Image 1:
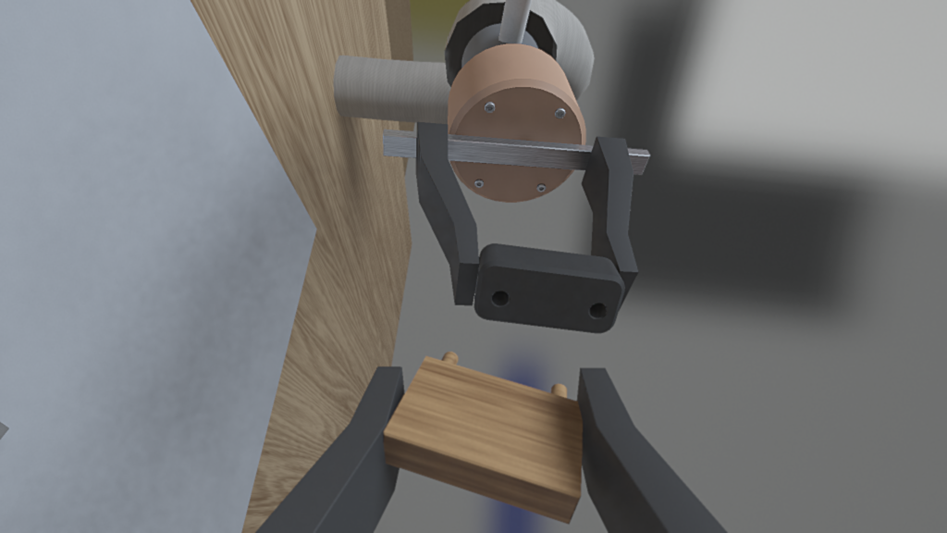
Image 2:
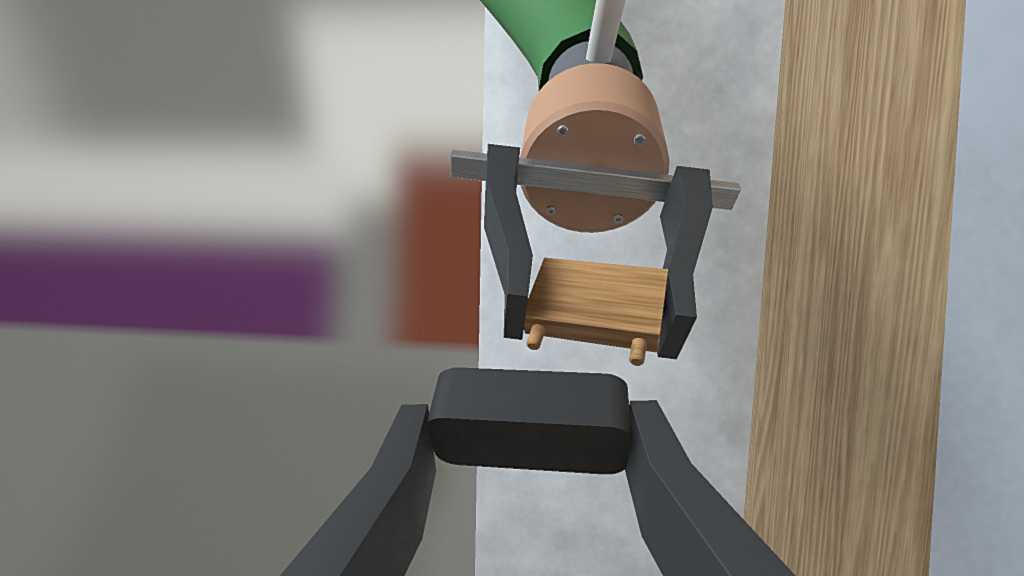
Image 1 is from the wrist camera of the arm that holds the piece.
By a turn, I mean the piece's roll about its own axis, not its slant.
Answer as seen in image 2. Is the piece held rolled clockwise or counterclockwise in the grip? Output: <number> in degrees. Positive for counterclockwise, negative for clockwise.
12

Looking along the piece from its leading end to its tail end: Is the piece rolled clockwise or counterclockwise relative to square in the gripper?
Counterclockwise

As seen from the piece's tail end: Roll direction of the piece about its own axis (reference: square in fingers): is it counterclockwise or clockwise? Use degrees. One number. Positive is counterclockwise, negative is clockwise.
-12

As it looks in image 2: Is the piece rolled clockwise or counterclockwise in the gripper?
Counterclockwise
